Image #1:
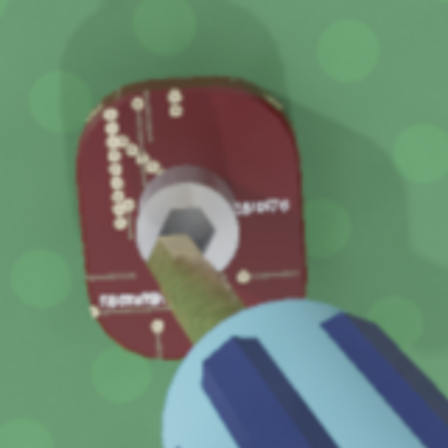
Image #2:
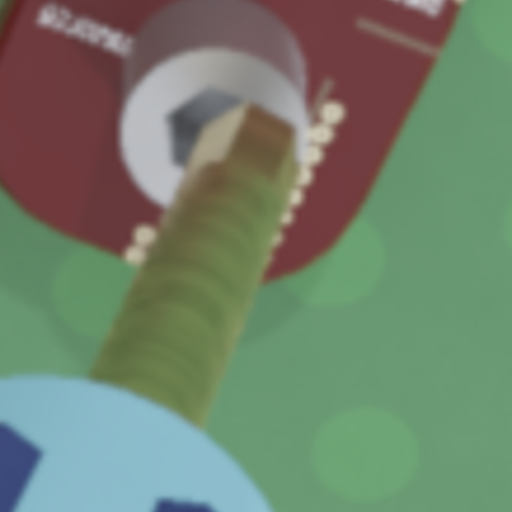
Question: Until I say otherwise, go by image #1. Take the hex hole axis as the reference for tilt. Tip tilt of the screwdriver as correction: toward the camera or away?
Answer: As correction, the tip should be tilted 1.7° toward the camera.
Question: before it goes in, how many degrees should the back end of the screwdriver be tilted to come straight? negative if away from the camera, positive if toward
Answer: -1.7°
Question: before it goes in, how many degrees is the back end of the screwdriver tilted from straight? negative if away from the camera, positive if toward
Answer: +1.7°
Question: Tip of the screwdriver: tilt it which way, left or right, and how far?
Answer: 10.8° to the right
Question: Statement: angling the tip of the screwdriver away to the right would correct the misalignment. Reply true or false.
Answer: true
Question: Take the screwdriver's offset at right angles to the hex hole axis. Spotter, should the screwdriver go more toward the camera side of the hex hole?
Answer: Yes
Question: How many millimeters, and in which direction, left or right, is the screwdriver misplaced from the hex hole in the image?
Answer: 1 mm, left
